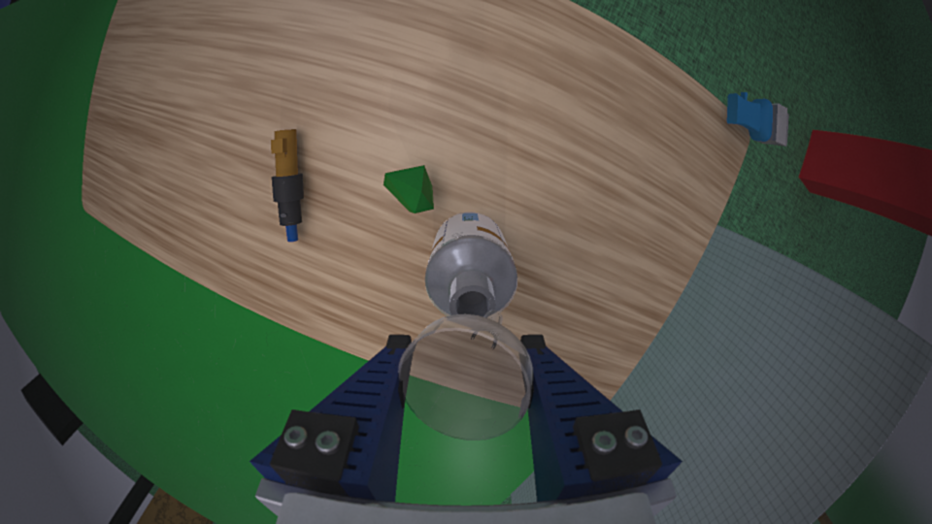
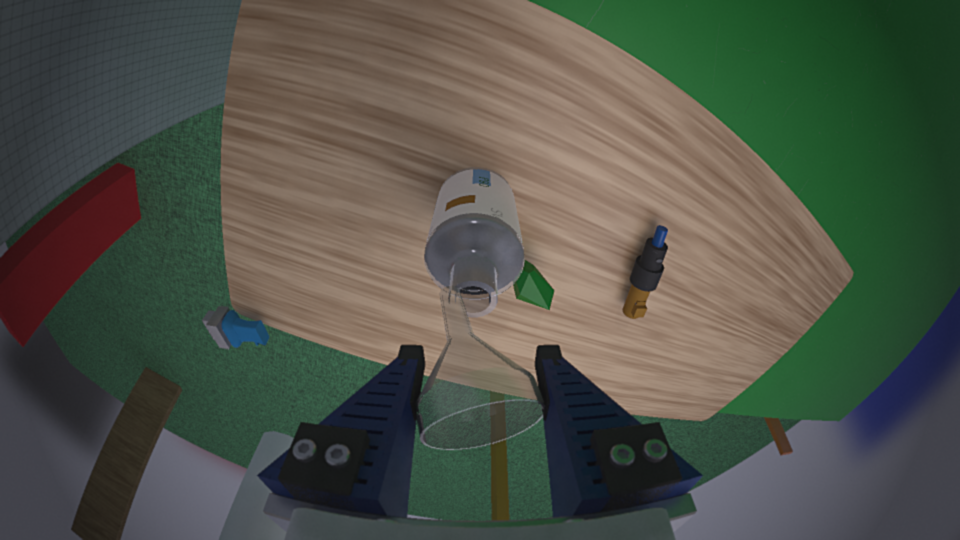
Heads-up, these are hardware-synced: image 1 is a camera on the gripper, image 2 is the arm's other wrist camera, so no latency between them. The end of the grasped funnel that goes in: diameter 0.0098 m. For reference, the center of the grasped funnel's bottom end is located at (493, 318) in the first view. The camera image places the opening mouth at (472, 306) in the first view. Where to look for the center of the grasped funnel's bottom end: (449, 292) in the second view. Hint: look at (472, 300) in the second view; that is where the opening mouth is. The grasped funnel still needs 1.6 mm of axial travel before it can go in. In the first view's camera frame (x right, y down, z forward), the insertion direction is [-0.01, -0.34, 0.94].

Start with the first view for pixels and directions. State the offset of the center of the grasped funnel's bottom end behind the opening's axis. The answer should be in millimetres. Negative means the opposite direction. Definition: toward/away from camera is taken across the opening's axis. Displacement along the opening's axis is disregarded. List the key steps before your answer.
The first view: tip at (493, 318), opening at (472, 306)
The second view: tip at (449, 292), opening at (472, 300)
Let g be the gap along the axis, d the offset away from the first view's camera, and s the offset to the right in the first view
s ≈ 8.3 mm
In the first view it looks 5.6 mm out along the axis: 0.46 g + 0.89 d - 0.06 s = 5.6
In the second view it looks -2.5 mm out along the axis: 0.67 g - 0.73 d + 0.11 s = -2.5
Solving: g = 1.5 mm, d = 6.1 mm
Answer: 6.1

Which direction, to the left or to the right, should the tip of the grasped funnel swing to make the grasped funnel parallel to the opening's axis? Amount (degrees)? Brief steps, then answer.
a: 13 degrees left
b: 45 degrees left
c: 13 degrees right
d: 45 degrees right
Tip at (493, 318)
50 mm back along its center line: (465, 380)
If it were straight, that would be at (506, 399)
The difference has a component of 38.1 px to the left
At about 3.38 px/mm, that's 38.1 / 3.38 = 11.3 mm
Its back end leans asin(11.3 / 50) = 13° that way, so its tip points to the right
Answer: a

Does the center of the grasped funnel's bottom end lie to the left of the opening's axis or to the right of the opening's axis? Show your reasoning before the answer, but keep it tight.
Tip at (493, 318), opening at (472, 306)
Gap along the axis ≈ 1.6 mm
Pushed straight in, it lands at (493, 316)
Its miss has a component of 19.5 px to the right
Scale that way ≈ 2.34 px/mm
Offset = 19.5 / 2.34 = 8.3 mm
Answer: Right

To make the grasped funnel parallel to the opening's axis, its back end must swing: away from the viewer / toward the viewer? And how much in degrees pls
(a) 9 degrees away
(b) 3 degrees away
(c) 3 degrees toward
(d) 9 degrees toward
a
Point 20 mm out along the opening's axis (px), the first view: (473, 331)
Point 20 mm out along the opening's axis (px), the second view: (471, 337)
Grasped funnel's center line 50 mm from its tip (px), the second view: (480, 412)
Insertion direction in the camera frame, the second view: [0.01, -0.61, 0.80]
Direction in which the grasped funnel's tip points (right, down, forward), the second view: [-0.24, -0.68, 0.69]
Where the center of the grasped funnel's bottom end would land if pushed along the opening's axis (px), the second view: (449, 290)

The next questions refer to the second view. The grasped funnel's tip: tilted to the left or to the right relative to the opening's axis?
Left

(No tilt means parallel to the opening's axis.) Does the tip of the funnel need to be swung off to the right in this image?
Yes.
